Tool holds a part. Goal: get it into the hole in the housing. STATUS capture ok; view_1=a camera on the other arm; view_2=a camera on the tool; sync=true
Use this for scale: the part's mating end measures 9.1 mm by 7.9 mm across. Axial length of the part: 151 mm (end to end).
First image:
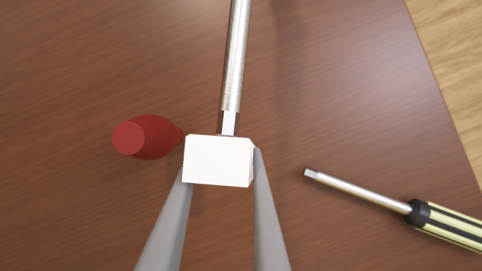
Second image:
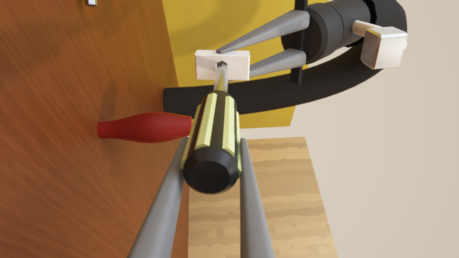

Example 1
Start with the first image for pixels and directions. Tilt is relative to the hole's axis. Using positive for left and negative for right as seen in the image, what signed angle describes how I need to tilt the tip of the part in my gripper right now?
-1.8°

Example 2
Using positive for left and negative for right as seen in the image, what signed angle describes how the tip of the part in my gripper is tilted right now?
1.8°

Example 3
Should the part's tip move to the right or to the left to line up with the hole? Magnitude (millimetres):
2 mm right

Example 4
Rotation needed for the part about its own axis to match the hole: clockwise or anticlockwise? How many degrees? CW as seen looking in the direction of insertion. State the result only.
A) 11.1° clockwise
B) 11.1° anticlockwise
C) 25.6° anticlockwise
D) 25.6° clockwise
A

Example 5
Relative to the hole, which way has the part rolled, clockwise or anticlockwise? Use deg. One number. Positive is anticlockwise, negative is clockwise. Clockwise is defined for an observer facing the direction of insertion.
11.1
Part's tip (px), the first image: (226, 136)
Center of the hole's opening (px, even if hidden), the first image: (230, 140)
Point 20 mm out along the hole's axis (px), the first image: (233, 93)
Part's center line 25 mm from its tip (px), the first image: (233, 76)
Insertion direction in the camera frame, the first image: [-0.07, 0.99, -0.08]
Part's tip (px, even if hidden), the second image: (223, 68)
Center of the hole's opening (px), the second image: (221, 66)
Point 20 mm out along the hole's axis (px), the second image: (220, 73)
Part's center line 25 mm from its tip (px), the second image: (222, 77)
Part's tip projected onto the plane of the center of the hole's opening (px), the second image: (223, 68)
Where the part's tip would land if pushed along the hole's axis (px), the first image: (226, 140)

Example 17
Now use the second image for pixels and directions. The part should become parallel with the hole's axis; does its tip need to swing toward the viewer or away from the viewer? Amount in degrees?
2.1° toward
